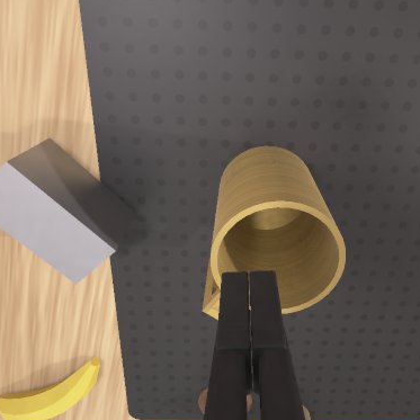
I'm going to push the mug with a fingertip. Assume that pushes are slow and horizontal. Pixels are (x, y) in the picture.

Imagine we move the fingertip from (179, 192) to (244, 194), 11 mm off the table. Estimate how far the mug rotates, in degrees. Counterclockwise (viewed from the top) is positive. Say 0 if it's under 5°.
-8
